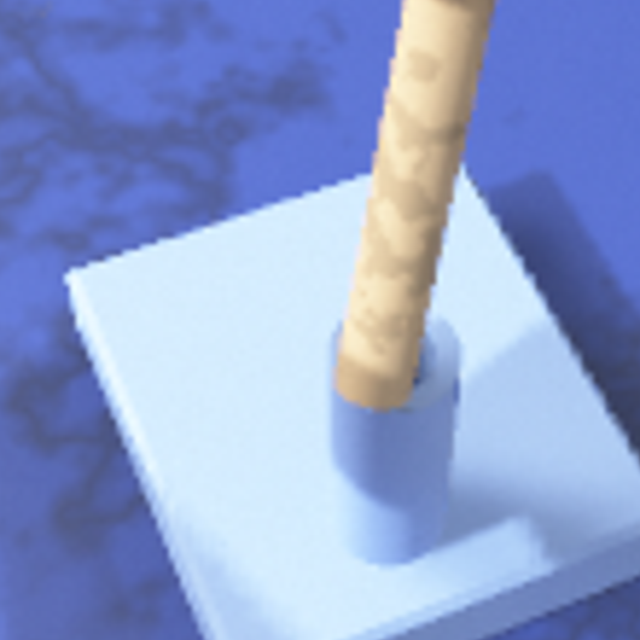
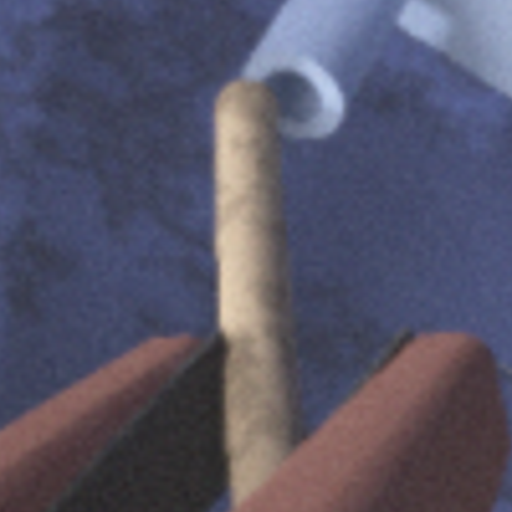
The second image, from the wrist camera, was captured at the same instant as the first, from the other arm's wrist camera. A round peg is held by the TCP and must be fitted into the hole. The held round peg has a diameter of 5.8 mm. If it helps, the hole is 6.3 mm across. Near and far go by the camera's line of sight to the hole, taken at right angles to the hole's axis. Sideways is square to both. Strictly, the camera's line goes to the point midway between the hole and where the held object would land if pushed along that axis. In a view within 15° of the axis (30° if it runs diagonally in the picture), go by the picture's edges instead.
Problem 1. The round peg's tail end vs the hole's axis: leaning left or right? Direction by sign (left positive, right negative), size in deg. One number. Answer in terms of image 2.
-18.1
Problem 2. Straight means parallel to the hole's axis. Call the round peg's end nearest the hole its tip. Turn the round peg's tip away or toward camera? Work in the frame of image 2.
toward
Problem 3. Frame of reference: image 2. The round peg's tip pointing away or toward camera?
away
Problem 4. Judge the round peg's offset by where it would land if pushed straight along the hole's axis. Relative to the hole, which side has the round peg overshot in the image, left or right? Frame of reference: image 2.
Left
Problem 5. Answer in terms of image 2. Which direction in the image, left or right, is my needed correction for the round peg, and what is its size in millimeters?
Right, 3.1 mm
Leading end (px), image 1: (372, 386)
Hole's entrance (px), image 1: (395, 355)
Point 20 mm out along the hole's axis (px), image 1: (403, 188)
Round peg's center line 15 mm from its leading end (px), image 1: (409, 205)
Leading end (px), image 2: (247, 106)
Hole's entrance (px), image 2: (291, 96)
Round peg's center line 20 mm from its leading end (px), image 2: (252, 241)
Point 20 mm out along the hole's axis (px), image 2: (202, 253)
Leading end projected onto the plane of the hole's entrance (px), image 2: (253, 96)
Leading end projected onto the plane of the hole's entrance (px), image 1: (372, 397)
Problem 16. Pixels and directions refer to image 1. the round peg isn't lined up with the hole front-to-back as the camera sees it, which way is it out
forward, toward the camera
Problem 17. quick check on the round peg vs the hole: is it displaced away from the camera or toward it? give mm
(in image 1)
toward the camera, 3.8 mm
